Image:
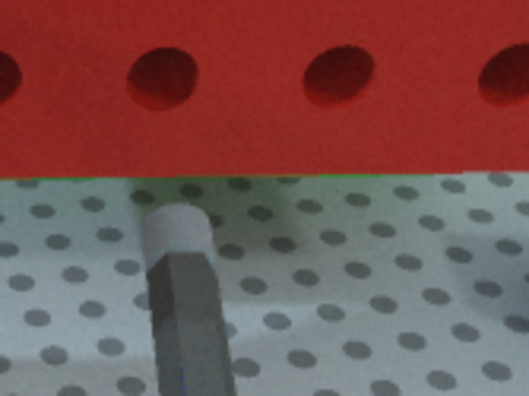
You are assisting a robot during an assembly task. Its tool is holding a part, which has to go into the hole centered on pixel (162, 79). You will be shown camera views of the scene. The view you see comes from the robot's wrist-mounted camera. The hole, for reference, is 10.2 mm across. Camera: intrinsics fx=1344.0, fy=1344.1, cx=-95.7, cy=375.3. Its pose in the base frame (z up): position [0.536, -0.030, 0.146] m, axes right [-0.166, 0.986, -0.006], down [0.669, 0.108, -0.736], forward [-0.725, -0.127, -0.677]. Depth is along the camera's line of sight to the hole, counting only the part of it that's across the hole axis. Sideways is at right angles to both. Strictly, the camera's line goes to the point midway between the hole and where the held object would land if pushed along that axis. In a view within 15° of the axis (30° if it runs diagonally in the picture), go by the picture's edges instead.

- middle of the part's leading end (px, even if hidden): [174, 225]
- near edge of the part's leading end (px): [168, 205]
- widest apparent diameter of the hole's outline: 75 px
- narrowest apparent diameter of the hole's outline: 62 px
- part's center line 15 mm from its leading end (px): [185, 301]
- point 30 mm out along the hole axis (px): [198, 203]
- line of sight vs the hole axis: 32°
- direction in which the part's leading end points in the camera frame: [0.05, -0.73, 0.68]
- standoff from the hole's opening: 17.6 mm
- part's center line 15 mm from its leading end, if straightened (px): [192, 294]
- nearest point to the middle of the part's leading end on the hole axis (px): [182, 148]
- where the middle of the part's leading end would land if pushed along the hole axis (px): [155, 154]

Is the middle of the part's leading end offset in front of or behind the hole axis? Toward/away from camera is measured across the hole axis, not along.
behind

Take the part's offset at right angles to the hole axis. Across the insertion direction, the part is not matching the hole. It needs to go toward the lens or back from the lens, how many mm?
Toward the lens, 11.9 mm.

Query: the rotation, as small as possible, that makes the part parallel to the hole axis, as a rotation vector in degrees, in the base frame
[1, -5, 3]

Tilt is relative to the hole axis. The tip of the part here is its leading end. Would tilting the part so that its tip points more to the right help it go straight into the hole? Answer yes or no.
no

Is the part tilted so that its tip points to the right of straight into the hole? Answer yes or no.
yes

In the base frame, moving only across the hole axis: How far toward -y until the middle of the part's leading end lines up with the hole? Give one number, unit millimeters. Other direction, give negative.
0.5

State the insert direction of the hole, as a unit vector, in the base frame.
[-0.98, -0.18, 0.00]

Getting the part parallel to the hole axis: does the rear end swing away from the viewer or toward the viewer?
toward

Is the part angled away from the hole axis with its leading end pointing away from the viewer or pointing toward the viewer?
toward
